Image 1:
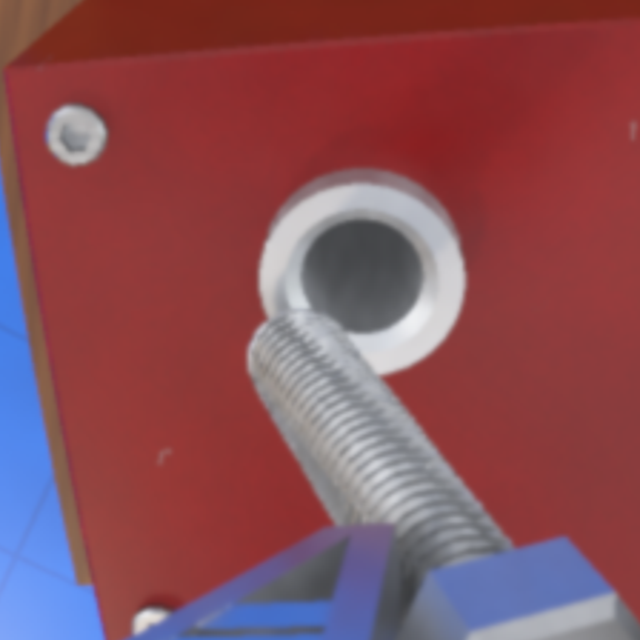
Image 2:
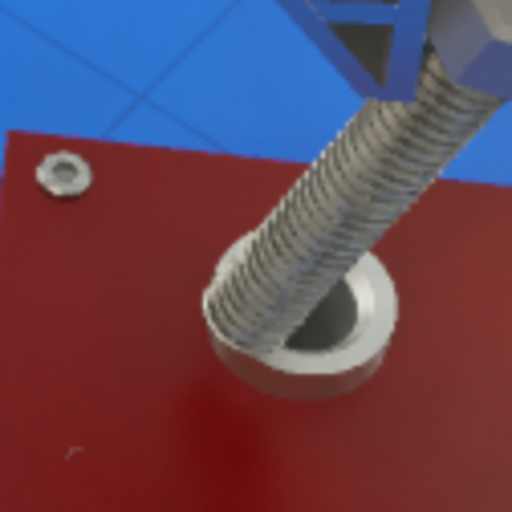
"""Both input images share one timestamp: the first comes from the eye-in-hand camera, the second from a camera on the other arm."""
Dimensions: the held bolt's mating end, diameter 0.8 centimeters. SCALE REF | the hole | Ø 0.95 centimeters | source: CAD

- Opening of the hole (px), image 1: [361, 282]
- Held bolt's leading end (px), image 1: [296, 354]
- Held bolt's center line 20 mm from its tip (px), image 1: [373, 467]
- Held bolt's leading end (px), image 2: [243, 316]
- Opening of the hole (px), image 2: [304, 297]
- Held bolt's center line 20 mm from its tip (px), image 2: [353, 193]
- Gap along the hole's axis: 3 mm
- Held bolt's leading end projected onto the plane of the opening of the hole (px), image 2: [239, 333]
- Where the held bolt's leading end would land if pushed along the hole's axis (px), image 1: [298, 341]
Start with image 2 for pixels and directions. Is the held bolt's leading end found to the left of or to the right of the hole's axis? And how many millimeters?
5 mm left
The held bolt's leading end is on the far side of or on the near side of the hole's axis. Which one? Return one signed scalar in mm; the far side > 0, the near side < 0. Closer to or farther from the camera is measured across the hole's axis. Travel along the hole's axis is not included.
-5
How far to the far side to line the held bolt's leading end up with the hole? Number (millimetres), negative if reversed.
5
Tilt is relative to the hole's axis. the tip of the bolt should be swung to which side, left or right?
right
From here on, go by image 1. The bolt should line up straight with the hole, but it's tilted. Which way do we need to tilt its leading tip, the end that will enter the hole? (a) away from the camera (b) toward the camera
b
